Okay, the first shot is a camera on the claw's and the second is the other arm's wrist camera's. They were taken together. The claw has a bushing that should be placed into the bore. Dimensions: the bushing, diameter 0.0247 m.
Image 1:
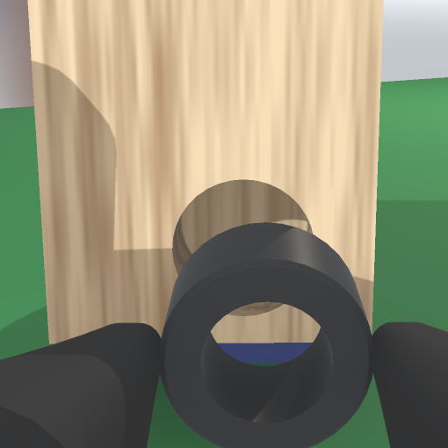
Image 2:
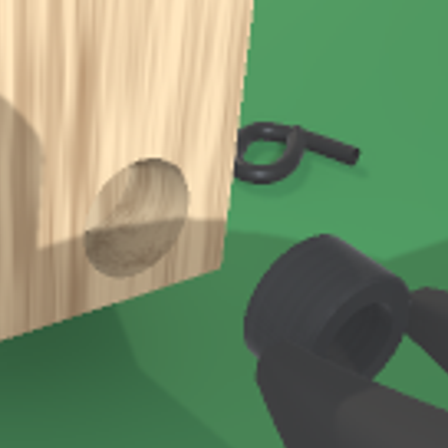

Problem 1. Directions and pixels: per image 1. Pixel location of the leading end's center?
[265, 313]
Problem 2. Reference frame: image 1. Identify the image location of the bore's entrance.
[243, 249]
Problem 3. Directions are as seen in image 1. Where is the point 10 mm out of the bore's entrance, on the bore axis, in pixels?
[243, 265]
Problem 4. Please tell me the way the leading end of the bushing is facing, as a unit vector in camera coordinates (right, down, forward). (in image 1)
[-0.02, -0.28, 0.96]
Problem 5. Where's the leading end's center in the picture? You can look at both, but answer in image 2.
[298, 299]
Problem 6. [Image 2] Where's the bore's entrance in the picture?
[137, 219]
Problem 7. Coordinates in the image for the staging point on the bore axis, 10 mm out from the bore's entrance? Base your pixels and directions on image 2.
[168, 241]
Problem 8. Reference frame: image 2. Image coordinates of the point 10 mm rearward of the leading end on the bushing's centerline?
[338, 328]
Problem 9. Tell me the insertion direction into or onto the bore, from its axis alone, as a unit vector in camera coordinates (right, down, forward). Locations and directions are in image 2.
[-0.57, -0.53, 0.63]
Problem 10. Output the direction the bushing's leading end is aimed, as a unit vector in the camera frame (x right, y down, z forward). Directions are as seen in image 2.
[-0.57, -0.55, 0.61]
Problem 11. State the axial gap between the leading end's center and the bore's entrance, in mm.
43
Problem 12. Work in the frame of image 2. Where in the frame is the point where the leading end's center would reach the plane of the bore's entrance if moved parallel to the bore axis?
[152, 198]
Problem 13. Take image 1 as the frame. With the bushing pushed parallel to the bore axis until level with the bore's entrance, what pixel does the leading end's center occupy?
[261, 228]
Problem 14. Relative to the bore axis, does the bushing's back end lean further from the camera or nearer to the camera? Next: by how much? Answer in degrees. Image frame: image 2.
1.3 deg further
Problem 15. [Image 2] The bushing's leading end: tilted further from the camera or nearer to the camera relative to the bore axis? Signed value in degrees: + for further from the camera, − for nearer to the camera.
-1.3
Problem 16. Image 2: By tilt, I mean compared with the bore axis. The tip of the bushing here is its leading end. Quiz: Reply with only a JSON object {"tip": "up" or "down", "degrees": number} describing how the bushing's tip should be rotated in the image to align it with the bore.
{"tip": "down", "degrees": 1.5}
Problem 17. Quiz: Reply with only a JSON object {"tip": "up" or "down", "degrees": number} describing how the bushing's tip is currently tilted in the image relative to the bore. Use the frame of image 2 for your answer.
{"tip": "up", "degrees": 1.5}
